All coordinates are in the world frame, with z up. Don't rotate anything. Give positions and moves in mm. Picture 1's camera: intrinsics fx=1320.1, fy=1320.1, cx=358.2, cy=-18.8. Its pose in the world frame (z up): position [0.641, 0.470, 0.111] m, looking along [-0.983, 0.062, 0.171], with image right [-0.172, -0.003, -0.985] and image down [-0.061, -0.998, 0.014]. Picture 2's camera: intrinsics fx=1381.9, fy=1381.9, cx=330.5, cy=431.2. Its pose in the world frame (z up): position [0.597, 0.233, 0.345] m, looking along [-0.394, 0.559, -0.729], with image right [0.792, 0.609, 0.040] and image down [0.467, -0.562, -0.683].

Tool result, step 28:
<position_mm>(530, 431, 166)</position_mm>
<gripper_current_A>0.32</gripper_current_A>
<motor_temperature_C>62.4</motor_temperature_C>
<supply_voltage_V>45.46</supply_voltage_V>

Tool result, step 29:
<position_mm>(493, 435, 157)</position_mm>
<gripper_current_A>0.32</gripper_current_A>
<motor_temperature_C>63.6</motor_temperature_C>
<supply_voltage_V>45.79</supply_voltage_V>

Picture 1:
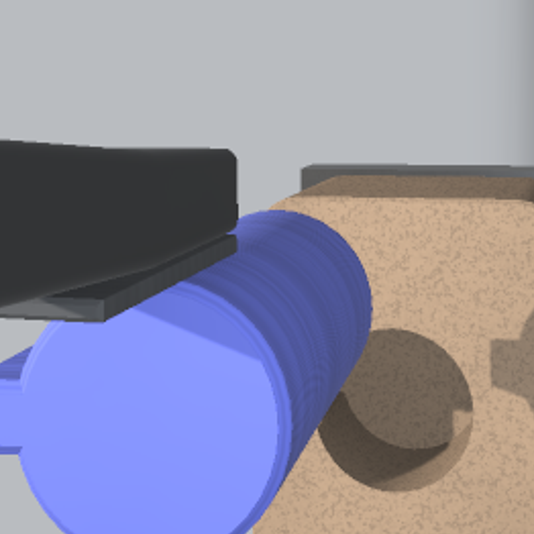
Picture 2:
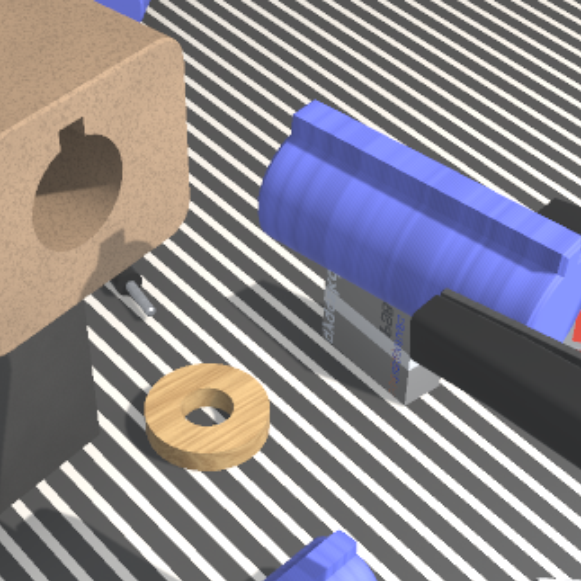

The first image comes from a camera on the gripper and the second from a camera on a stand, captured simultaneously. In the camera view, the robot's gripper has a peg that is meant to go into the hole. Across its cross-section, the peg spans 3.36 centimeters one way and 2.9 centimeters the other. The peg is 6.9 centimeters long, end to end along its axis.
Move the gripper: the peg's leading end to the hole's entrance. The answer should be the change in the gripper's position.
(-43, -26, -11)

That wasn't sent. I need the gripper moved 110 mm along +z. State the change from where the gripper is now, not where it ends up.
(0, 0, 110)

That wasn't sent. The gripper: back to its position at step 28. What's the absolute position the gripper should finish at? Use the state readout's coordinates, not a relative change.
(530, 431, 166)

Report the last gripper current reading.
0.32 A
